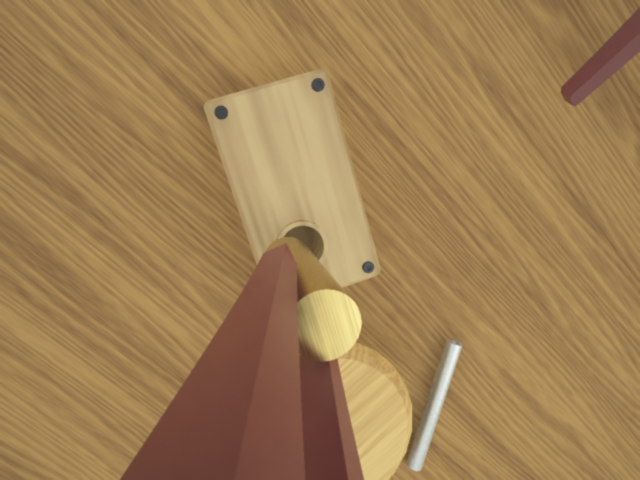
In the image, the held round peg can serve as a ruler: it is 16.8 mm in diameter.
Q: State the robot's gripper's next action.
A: Shift the held round peg 8.2 mm right and 0.7 mm up in the image. Then slide it straight in.
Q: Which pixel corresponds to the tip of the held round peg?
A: (287,260)
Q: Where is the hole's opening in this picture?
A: (302,247)
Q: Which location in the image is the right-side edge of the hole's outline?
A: (323,246)
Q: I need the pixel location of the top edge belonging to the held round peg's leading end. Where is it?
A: (287,236)
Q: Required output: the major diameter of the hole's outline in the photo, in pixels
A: 44
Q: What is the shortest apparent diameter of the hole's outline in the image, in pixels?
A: 42
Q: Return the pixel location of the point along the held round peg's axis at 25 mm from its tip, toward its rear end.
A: (298,279)
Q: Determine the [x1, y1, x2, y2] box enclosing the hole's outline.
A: [280, 225, 323, 268]
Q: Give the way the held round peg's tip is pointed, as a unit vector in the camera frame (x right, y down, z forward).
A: [-0.20, -0.19, 0.96]
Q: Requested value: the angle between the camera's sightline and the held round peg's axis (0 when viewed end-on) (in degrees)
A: 15.4
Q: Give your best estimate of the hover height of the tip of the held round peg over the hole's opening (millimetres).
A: 17.1
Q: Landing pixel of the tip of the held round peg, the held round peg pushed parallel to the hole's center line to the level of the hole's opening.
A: (281,249)
